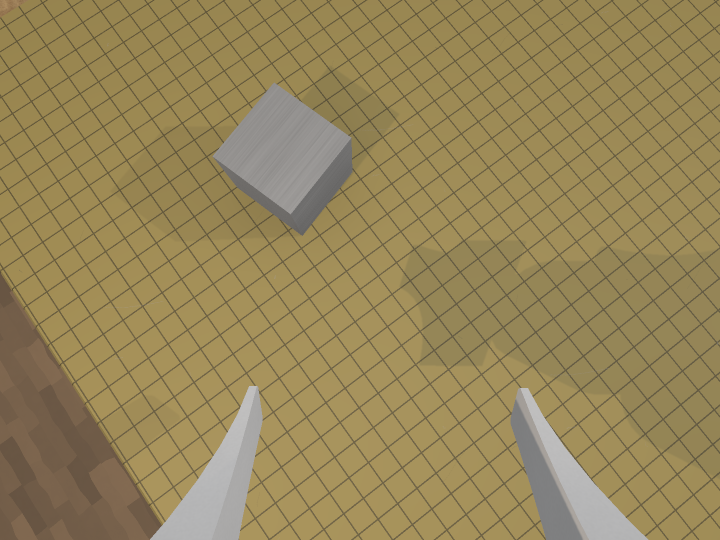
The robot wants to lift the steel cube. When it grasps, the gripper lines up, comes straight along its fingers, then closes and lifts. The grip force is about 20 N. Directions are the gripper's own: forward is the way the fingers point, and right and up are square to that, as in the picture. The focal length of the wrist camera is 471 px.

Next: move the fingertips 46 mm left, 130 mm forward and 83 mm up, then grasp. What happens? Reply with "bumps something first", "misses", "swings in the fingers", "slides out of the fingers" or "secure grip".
misses

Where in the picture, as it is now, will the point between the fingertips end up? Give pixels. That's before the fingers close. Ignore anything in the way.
(282, 65)

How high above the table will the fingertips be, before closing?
56 mm

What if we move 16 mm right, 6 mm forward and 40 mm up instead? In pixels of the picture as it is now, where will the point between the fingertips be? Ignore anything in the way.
(445, 291)

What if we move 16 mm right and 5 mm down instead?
(434, 413)
